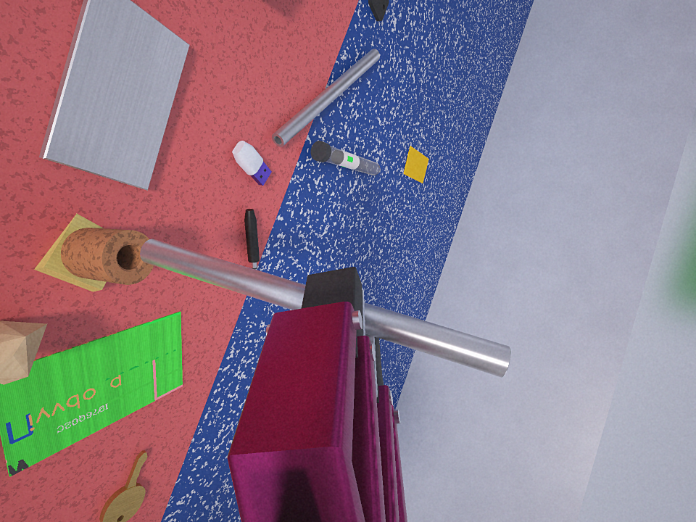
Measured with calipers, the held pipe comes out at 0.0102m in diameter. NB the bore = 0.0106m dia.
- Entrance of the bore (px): [130, 257]
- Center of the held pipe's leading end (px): [150, 250]
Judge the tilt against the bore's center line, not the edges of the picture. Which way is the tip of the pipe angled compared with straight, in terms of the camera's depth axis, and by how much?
Toward the camera, 12°
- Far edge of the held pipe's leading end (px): [159, 251]
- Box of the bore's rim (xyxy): [118, 245, 142, 269]
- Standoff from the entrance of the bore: 14.4 mm
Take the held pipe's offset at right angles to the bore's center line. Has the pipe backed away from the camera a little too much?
No
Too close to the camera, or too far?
Too close.
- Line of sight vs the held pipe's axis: 49°
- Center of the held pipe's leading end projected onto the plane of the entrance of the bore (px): [127, 248]
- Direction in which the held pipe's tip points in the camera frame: [-0.94, -0.26, 0.23]
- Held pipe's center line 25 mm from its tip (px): [202, 267]
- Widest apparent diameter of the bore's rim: 25 px
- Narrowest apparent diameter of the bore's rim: 24 px
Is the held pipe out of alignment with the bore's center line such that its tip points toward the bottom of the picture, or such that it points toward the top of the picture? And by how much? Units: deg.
10° up
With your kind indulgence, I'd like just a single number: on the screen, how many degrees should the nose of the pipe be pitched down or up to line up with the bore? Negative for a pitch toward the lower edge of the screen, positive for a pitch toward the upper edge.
-10°
